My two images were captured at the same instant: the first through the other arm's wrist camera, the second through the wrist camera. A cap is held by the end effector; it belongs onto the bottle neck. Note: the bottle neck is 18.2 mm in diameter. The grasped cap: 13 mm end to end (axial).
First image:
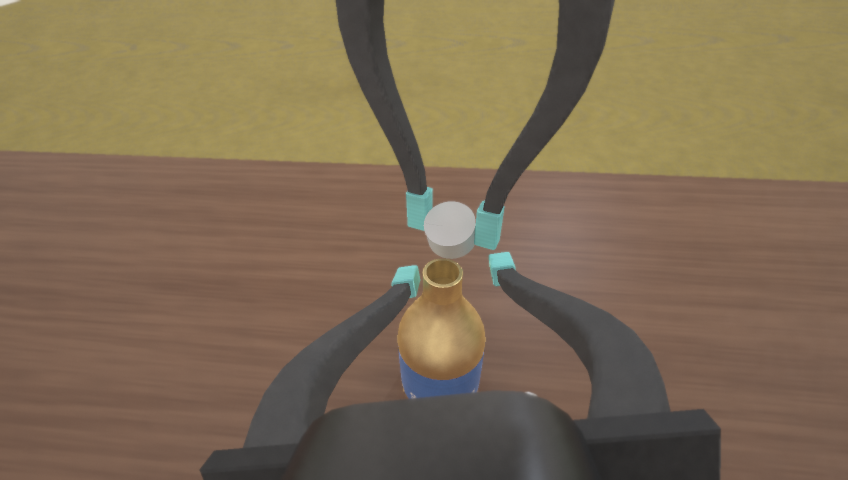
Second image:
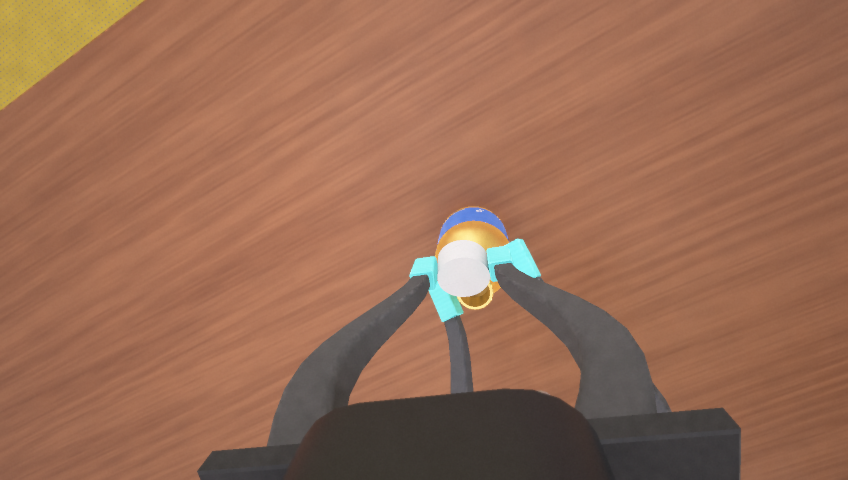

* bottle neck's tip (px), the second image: [474, 293]
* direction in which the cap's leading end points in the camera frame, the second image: [0.04, -0.59, 0.80]
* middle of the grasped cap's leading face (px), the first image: [452, 237]
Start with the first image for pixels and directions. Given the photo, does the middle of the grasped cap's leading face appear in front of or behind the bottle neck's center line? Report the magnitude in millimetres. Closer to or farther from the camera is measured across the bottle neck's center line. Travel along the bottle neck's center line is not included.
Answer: 19.2 mm behind
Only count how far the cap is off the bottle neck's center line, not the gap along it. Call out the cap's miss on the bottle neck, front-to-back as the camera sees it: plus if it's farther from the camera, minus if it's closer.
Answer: +19.2 mm
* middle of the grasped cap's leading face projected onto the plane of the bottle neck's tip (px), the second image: [462, 256]
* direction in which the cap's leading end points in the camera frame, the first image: [0.18, 0.46, 0.87]
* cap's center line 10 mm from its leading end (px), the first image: [450, 226]
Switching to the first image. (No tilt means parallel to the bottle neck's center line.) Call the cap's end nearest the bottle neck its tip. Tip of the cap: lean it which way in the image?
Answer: Left
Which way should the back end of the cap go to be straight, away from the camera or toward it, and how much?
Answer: Away from the camera, 19 degrees.
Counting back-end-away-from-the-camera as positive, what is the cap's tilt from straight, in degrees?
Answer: -19 degrees
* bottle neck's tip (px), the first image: [442, 271]
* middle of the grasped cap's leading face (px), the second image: [462, 259]
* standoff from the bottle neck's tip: 4.2 mm
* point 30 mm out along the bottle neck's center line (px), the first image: [443, 220]
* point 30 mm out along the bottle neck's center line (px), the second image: [475, 321]
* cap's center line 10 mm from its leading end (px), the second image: [463, 273]
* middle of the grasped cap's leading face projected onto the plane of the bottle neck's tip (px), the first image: [452, 243]
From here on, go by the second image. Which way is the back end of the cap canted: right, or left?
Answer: It's canted right.
